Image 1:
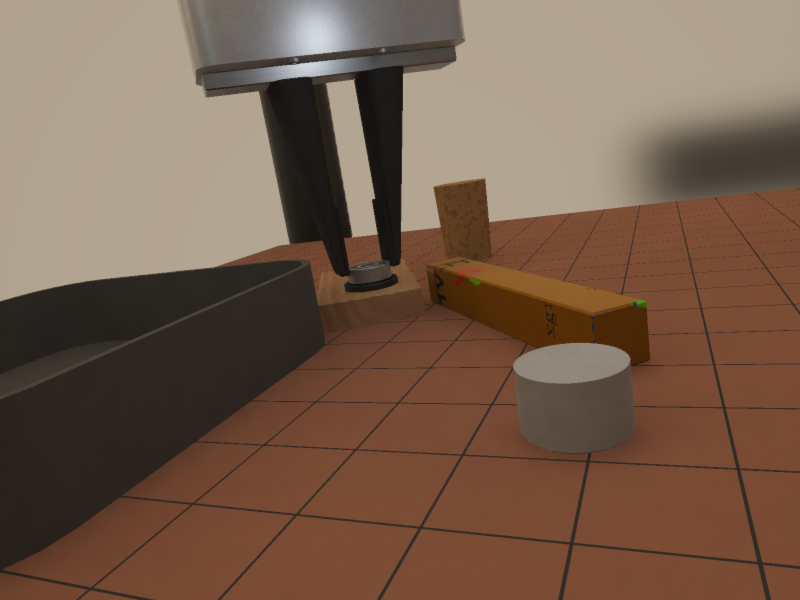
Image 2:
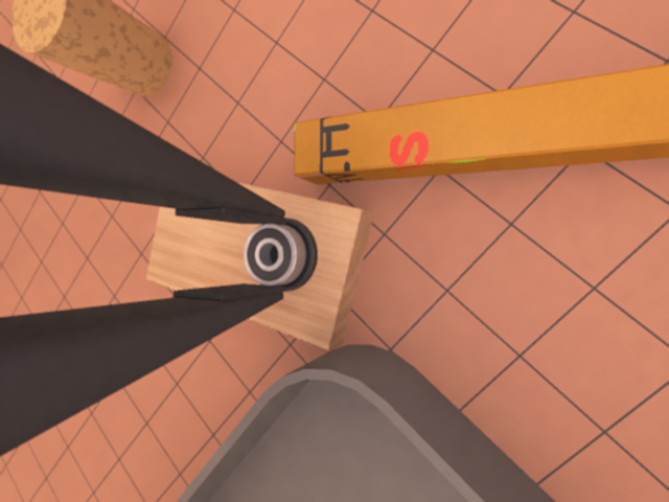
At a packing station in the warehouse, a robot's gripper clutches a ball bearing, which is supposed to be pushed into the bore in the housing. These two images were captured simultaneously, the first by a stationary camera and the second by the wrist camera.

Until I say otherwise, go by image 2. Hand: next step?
It's lined up and straight, so guide it straight in.
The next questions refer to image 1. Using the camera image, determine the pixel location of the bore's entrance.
x=370, y=279
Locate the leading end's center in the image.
x=370, y=278
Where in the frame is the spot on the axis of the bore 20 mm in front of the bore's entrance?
x=362, y=232
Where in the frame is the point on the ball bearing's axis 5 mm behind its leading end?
x=368, y=266
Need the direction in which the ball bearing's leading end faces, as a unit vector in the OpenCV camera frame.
[0.16, 0.96, 0.22]
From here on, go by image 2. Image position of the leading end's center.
x=279, y=254
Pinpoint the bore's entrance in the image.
x=280, y=254
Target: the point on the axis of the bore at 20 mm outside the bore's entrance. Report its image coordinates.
x=239, y=254
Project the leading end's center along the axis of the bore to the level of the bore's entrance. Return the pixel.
x=280, y=254
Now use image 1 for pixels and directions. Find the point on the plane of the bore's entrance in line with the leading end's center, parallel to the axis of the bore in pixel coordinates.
x=370, y=279
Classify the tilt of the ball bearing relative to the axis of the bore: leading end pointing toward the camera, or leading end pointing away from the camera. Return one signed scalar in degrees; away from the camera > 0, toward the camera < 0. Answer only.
0
